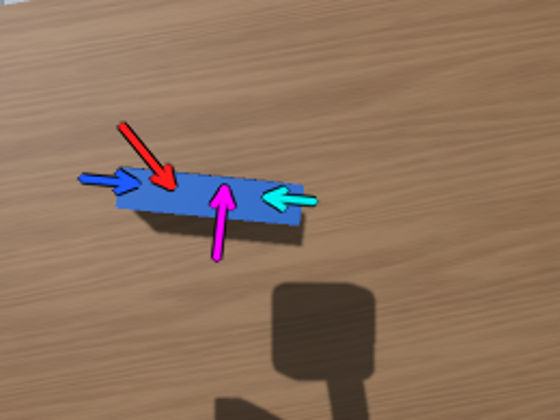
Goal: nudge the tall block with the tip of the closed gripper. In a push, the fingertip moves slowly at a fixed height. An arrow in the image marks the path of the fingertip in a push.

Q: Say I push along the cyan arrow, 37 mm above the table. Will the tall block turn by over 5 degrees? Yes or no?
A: No

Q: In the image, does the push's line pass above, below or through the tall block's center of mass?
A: Through it

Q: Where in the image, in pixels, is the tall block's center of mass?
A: (197, 191)

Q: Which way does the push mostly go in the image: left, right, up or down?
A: left

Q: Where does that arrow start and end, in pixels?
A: From (313, 201) to (266, 197)
